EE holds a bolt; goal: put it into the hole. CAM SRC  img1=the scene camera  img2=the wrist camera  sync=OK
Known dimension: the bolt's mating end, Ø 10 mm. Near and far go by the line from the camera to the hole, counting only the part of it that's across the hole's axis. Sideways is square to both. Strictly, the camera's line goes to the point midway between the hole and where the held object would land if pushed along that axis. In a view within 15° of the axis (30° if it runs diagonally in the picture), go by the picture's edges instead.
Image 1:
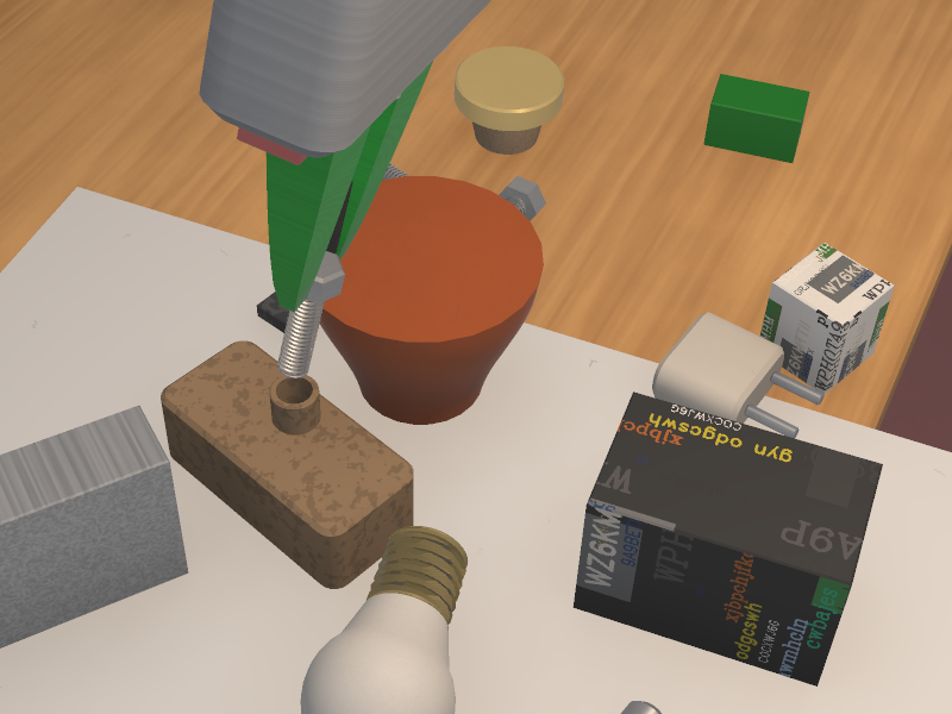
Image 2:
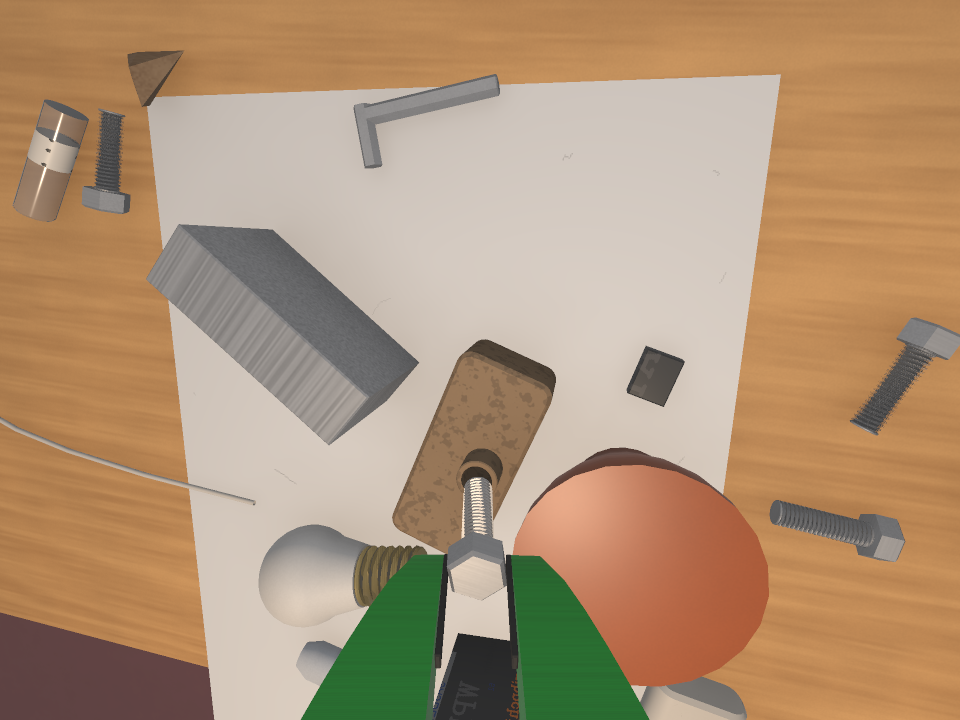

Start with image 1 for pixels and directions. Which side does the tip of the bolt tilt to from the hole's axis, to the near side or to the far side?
near side
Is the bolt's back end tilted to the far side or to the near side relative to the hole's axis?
far side
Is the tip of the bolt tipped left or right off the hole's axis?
left
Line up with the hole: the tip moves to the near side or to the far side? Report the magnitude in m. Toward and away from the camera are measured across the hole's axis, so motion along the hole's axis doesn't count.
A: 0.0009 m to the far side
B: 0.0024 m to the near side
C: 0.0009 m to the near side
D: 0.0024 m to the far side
B
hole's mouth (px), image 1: (294, 390)
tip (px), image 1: (292, 368)
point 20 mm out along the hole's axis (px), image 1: (290, 346)
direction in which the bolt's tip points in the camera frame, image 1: [-0.24, 0.75, 0.61]
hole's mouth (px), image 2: (476, 481)
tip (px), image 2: (478, 488)
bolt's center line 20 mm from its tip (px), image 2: (477, 525)
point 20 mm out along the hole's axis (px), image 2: (464, 507)
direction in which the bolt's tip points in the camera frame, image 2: [0.00, -0.36, 0.93]
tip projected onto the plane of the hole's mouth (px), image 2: (482, 478)
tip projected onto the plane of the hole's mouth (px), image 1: (293, 384)
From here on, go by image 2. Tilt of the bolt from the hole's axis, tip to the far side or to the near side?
near side
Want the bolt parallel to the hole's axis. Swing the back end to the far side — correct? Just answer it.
no
